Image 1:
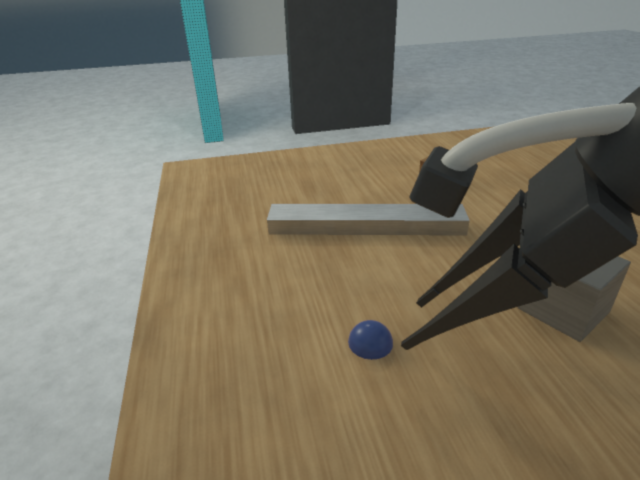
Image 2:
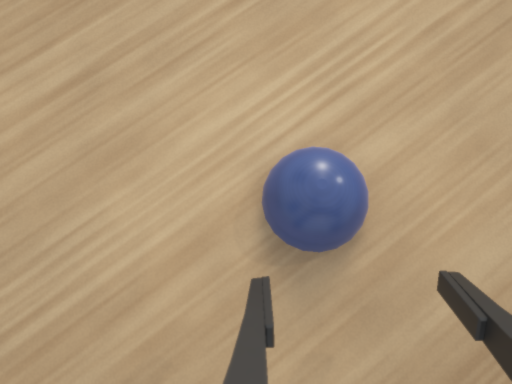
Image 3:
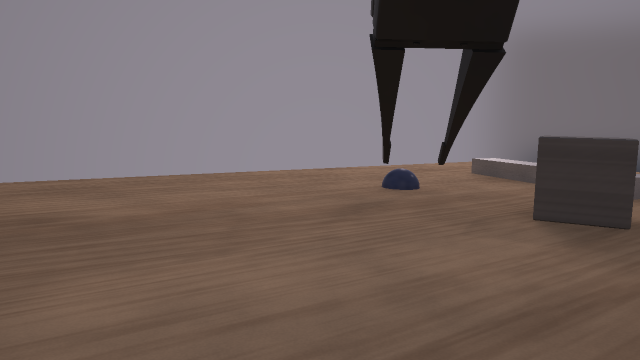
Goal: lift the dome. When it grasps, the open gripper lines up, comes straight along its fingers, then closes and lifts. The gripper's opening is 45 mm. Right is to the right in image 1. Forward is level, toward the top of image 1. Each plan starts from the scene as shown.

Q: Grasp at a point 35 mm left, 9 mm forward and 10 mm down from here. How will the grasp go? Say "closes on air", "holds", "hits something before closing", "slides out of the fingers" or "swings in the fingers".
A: slides out of the fingers

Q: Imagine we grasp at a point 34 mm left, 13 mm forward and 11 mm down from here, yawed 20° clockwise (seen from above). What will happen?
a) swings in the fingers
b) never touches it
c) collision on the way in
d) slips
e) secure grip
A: d
